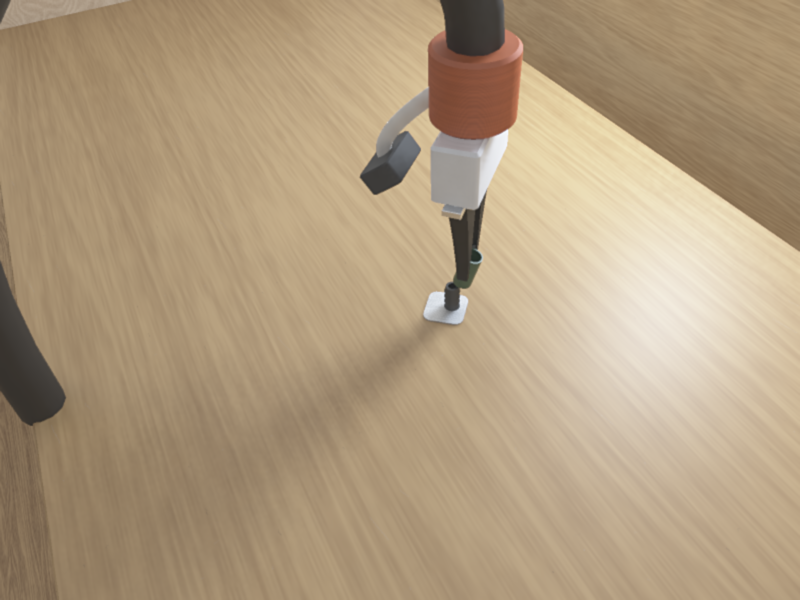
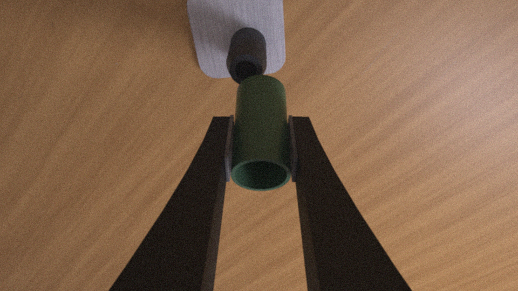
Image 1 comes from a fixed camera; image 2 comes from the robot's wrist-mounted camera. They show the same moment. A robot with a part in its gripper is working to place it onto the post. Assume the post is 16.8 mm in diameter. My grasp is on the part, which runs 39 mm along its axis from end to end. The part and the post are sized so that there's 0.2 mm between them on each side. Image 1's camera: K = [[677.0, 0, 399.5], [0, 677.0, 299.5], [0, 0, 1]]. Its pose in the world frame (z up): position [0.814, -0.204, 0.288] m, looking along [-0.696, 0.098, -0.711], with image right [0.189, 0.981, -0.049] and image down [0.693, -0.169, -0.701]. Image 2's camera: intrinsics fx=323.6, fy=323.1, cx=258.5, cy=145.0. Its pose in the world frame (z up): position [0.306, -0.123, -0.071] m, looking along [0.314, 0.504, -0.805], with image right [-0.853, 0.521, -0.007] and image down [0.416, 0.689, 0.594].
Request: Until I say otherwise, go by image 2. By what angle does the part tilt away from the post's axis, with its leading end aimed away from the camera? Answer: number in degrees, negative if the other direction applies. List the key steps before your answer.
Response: Leading end at (261,93)
30 mm back along its center line: (260,153)
If it were straight, that would be at (261,135)
The difference has a component of 19.5 px away from the camera
At about 2.39 px/mm, that's 19.5 / 2.39 = 8.2 mm
Its tail end leans asin(8.2 / 30) = 16° that way, so its leading end points towards the camera
Answer: -16
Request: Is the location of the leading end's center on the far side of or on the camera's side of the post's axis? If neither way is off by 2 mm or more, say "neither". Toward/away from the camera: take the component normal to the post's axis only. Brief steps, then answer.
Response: Image 2: leading end at (261,93), post at (245,70)
Image 1: leading end at (462,281), post at (452,285)
Let g be the gap along the axis, d the offset away from image 2's camera, and s the offset to the right in image 2
s ≈ 6.5 mm
In image 2 it looks 8.3 mm out along the axis: 0.4 g + 0.92 d - 0.06 s = 8.3
In image 1 it looks 4.5 mm out along the axis: 0.72 g - 0.24 d + 0.66 s = 4.5
Solving: g = 3.0 mm, d = 8.1 mm
Answer: far side
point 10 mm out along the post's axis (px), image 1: (452,278)
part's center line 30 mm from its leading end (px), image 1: (470,262)
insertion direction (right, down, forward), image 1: [0.05, 0.70, 0.71]
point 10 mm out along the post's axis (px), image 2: (244,81)
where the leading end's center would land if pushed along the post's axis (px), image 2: (261,90)
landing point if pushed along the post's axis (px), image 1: (462,283)
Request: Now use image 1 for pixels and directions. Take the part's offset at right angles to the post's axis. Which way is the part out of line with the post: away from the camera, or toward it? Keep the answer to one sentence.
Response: It is out of line away from the camera.
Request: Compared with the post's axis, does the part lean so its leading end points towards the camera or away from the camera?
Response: away
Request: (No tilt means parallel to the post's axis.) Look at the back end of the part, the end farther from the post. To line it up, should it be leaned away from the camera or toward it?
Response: Away
